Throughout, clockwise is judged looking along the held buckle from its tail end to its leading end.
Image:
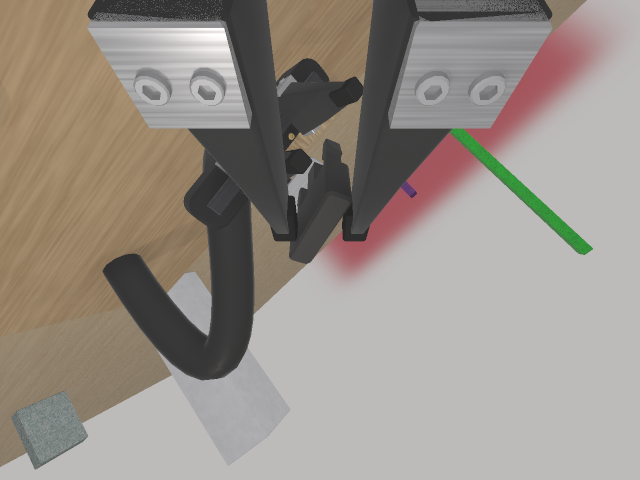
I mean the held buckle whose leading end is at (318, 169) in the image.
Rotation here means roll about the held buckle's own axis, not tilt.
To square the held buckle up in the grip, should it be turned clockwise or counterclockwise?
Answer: Counterclockwise

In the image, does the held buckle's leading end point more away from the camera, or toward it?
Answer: Away

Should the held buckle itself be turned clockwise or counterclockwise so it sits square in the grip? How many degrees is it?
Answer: Counterclockwise, 24°
